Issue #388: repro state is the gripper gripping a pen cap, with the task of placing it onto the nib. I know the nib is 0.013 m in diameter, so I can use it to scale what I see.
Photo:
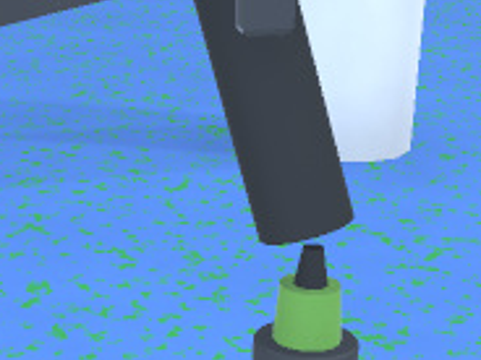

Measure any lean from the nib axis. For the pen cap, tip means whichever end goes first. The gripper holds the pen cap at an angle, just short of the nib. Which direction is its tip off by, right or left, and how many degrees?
Right, 19 degrees
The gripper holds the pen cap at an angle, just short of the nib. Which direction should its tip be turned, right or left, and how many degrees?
Left, 19 degrees
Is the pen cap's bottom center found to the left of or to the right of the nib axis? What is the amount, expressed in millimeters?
1.4 mm left
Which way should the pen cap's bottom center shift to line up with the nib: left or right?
right
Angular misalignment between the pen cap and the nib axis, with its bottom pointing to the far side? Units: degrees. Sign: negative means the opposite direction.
-5
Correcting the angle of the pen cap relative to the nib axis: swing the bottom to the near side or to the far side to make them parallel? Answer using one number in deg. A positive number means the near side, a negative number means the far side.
-5
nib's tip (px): (313, 246)
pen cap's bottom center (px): (307, 229)
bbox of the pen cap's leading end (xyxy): [259, 214, 354, 245]
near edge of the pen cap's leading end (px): (304, 241)
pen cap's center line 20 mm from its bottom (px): (279, 126)
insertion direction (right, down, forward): [-0.05, 0.94, 0.33]
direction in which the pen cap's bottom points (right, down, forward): [0.26, 0.94, 0.20]
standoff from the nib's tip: 3.1 mm
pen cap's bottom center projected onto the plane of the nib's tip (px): (305, 245)
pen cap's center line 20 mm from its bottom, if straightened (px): (315, 125)
